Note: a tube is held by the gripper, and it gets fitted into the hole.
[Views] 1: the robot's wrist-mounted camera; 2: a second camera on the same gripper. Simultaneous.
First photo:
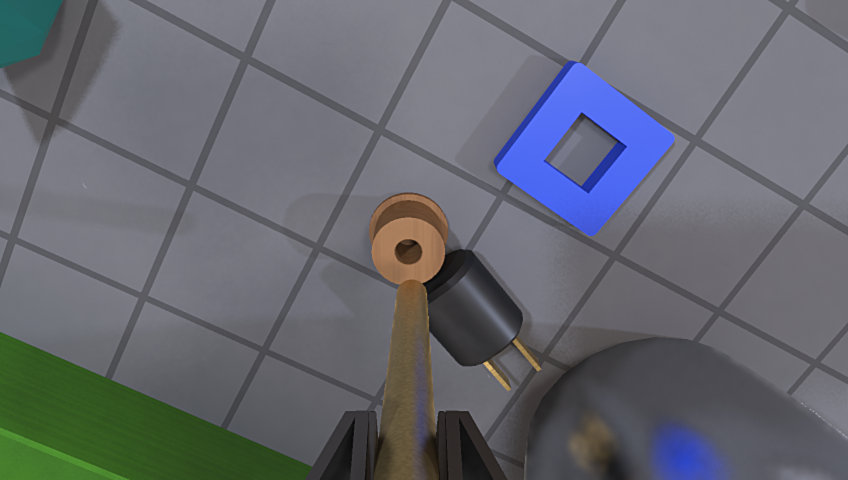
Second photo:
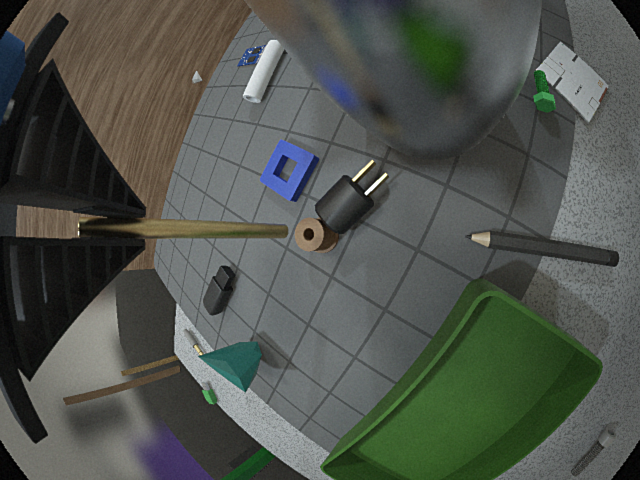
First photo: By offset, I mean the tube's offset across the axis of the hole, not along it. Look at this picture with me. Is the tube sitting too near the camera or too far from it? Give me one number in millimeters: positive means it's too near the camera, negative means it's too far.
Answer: -1 mm

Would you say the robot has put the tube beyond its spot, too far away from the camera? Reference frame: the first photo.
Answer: Yes

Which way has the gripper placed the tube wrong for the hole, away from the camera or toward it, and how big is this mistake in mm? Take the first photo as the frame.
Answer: Away from the camera, 1 mm.

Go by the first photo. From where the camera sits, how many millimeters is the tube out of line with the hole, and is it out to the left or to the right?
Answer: 1 mm, to the right

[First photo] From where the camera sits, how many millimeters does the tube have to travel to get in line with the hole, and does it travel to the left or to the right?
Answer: 1 mm, to the left

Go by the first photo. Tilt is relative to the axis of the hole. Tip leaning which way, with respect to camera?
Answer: Away from the camera.
